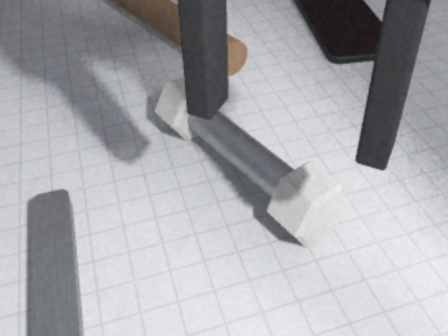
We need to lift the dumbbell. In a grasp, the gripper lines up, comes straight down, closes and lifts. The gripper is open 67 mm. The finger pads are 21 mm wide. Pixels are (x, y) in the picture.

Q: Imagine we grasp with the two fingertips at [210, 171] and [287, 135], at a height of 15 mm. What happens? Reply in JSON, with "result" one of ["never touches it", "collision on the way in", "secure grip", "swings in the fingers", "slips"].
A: {"result": "secure grip"}
